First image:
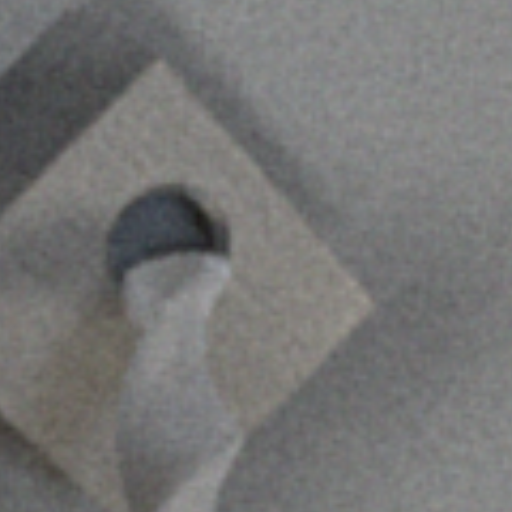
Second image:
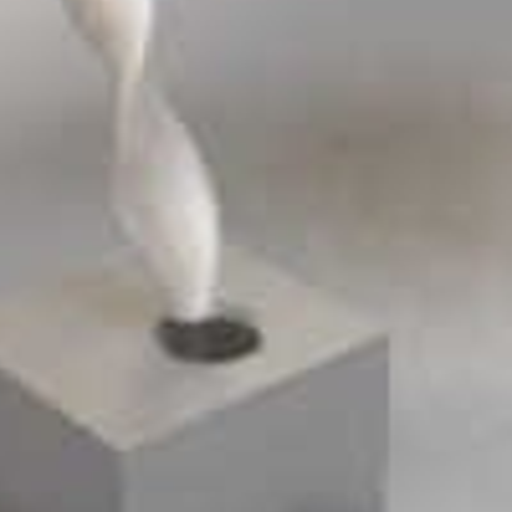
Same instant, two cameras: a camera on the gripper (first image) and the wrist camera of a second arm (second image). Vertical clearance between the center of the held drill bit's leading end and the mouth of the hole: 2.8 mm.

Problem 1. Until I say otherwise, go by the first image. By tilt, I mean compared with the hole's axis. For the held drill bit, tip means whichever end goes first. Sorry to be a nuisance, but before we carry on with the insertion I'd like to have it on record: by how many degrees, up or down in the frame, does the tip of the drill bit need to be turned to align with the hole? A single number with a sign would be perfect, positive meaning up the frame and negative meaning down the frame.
-15°
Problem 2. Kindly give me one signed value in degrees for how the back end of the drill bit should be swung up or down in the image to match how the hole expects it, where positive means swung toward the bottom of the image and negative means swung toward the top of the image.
-15°
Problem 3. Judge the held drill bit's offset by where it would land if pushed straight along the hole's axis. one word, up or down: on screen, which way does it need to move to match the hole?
up
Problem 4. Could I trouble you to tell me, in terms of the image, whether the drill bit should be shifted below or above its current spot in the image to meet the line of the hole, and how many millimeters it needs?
Above, 2.3 mm
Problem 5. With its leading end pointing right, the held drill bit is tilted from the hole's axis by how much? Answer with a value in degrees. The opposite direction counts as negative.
21
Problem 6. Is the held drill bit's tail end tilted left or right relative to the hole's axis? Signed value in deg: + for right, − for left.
-21
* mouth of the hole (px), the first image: (168, 249)
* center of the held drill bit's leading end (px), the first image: (176, 275)
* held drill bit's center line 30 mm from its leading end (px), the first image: (179, 433)
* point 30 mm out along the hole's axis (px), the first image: (280, 330)
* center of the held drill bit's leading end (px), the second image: (195, 313)
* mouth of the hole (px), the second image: (212, 333)
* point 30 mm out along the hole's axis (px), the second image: (207, 126)
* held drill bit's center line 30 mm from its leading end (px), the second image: (136, 93)
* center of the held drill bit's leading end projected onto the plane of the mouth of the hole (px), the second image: (195, 332)
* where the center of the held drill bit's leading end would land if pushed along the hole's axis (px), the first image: (167, 268)
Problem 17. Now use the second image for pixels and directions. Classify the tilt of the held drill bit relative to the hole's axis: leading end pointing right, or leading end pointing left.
right
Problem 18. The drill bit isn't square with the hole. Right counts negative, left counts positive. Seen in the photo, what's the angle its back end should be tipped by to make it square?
-13°
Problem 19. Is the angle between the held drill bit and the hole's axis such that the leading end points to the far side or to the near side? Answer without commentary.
near side
